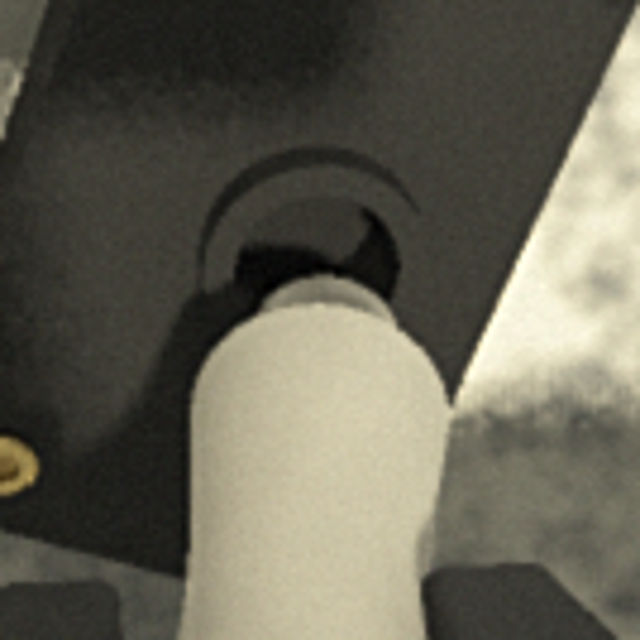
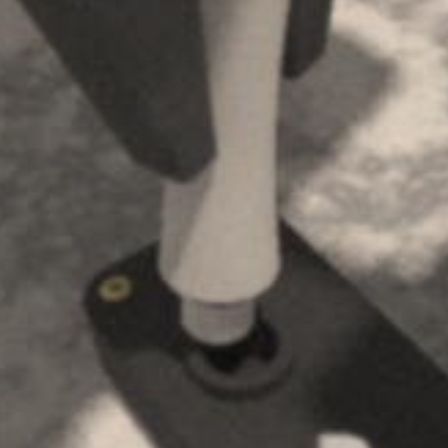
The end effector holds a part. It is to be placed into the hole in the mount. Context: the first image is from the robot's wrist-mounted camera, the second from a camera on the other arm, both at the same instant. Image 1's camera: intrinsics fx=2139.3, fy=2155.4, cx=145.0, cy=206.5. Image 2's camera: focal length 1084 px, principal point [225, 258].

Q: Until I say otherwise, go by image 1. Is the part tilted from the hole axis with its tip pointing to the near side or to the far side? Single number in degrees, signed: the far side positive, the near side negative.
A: 3.9
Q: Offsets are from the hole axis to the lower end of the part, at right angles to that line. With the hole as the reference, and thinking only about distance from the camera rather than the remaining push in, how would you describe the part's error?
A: Further from the camera than the target
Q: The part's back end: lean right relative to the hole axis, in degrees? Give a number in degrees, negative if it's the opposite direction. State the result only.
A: -8.7
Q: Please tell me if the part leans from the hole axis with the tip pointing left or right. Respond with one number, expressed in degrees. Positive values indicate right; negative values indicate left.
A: 8.7
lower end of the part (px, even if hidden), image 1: [324, 341]
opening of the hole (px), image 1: [317, 271]
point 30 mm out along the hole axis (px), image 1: [395, 545]
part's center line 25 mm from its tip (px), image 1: [308, 566]
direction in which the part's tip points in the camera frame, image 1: [0.11, -0.40, 0.91]
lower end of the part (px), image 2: [217, 319]
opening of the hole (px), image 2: [240, 344]
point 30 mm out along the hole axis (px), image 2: [215, 176]
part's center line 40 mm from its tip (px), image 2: [223, 45]
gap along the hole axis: 3.2 mm
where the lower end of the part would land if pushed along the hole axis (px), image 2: [220, 335]
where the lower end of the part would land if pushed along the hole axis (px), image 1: [318, 316]
